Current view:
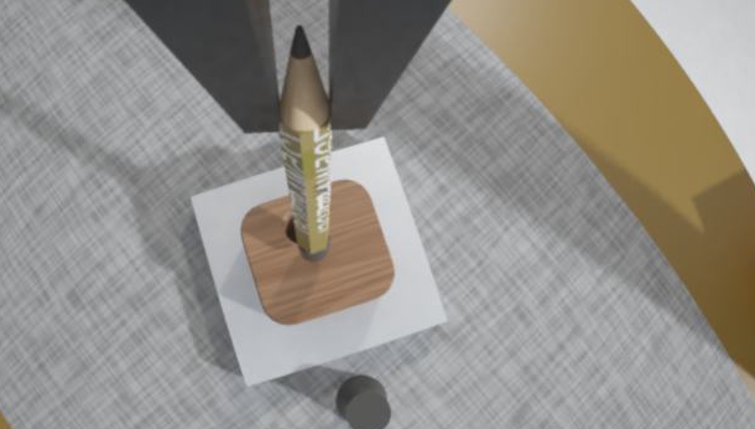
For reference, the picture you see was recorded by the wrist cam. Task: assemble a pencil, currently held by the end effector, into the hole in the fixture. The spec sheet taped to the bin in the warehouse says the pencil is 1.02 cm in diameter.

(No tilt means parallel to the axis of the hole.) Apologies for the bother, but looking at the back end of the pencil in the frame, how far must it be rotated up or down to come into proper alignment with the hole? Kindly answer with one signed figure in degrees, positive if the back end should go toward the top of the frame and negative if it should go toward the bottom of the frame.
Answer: -8°
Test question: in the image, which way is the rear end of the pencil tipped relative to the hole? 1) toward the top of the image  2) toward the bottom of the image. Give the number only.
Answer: 1
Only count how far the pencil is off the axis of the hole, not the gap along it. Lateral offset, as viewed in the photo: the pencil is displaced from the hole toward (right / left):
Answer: Right
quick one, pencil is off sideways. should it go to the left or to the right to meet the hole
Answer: to the left
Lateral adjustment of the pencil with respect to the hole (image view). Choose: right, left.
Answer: Left
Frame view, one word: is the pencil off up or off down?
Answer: down
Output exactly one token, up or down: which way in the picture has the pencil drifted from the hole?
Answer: down
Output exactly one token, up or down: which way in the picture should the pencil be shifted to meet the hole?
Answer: up
